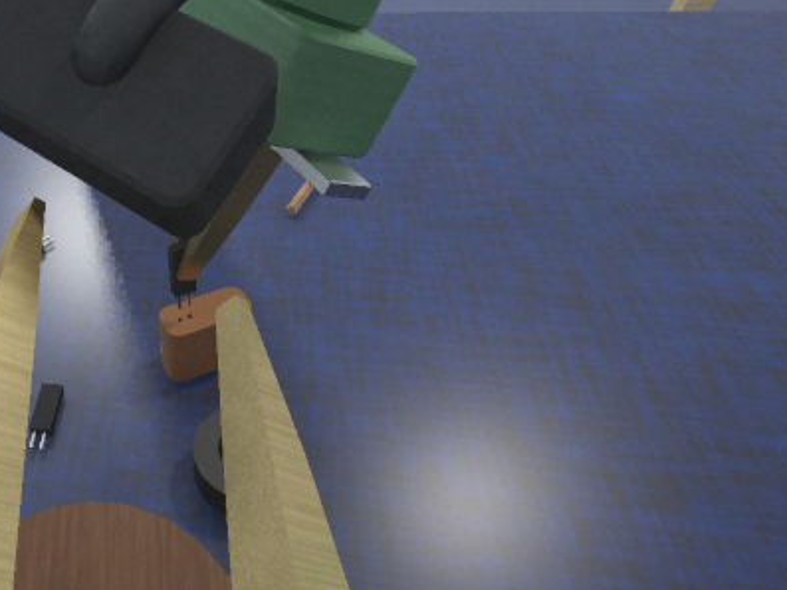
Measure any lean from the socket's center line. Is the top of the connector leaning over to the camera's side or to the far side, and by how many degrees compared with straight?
To the far side, 6 degrees.
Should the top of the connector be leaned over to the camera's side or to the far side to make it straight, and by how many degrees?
To the camera's side, 6 degrees.
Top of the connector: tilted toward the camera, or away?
Away
